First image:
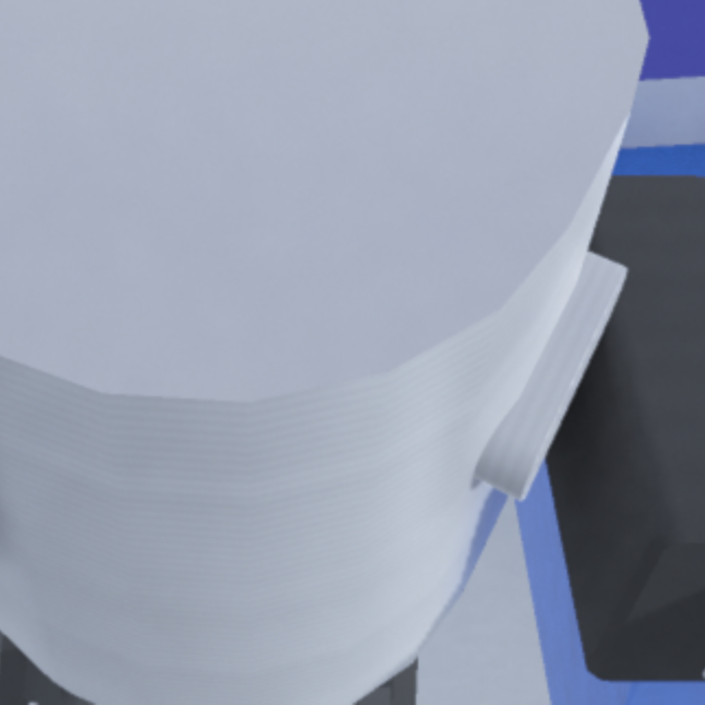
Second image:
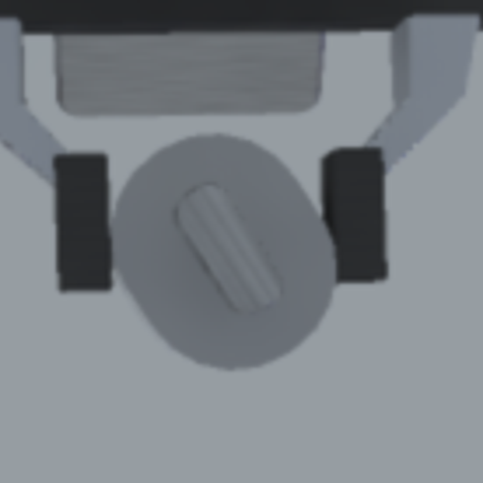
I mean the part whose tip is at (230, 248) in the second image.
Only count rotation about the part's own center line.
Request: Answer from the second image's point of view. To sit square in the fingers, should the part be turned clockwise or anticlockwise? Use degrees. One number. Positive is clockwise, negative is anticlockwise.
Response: 31
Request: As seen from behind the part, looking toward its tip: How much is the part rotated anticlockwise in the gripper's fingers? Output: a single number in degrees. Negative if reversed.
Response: -31
